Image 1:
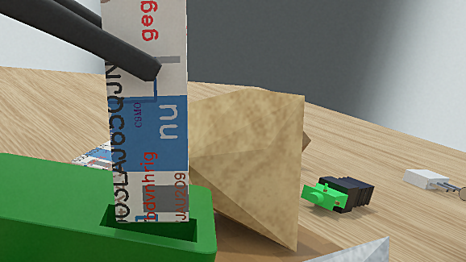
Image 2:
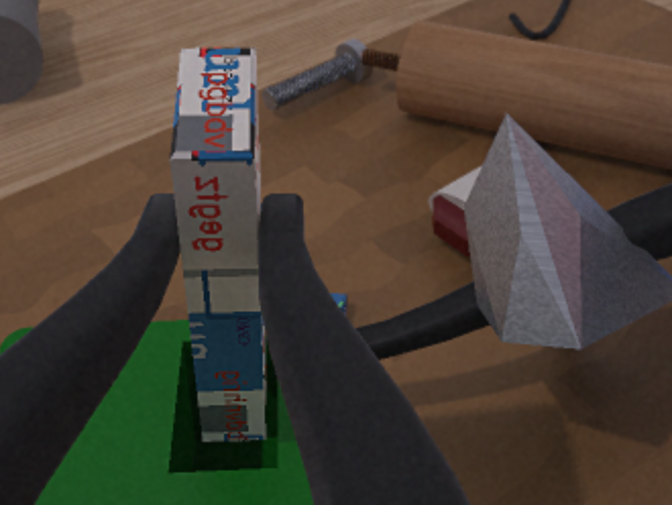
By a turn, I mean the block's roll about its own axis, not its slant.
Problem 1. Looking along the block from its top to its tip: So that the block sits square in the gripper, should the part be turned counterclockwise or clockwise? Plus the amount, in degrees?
2° clockwise

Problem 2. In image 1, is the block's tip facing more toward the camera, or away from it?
Away
